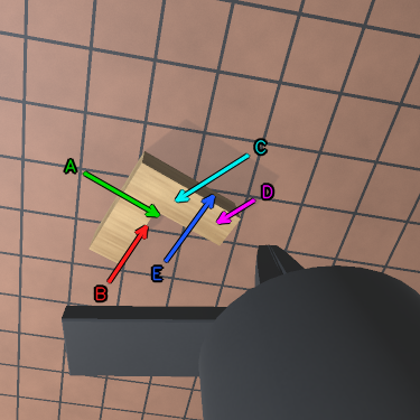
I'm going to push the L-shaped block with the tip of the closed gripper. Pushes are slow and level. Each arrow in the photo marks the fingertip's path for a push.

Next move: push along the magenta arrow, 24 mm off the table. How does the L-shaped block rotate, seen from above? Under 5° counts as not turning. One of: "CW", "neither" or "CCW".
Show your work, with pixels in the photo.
The push goes from [253, 200] to [219, 221].
In the photo, it goes mostly left.
The center of mass is at [158, 207]. Projected to the push's height, it's at [158, 213].
The push's line passes below the center of mass.
Pushing left, below the center of mass, turns it clockwise.
Answer: CW
